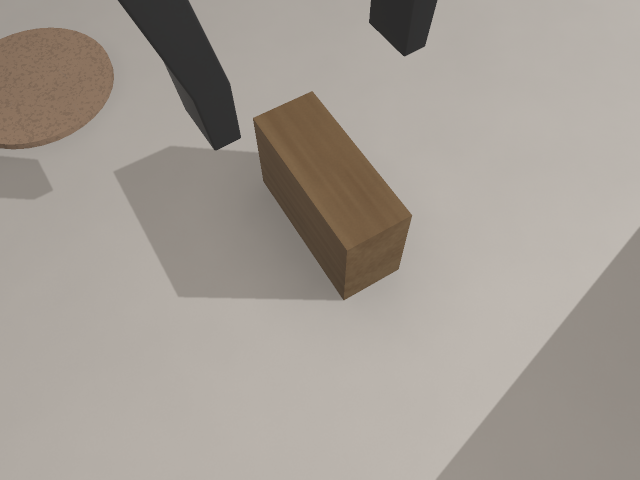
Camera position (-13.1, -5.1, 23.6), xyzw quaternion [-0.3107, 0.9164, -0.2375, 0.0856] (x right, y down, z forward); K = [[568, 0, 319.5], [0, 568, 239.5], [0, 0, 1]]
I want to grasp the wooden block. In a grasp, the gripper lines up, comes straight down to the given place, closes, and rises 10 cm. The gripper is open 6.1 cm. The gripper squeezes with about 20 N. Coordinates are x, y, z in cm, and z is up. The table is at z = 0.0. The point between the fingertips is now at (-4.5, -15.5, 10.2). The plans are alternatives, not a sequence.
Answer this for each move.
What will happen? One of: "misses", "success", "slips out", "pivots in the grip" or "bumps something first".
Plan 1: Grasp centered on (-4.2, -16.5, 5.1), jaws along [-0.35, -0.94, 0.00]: misses
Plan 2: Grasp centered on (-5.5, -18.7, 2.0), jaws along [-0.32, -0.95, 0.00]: bumps something first
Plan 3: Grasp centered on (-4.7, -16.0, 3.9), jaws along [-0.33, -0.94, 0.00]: success
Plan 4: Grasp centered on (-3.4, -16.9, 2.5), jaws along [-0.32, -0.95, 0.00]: success
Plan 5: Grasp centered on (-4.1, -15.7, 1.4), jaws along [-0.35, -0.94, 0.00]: success
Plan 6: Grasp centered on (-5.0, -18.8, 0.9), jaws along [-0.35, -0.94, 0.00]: bumps something first
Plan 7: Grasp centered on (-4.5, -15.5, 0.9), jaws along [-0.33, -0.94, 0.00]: success
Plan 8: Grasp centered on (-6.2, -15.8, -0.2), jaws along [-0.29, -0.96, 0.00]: bumps something first
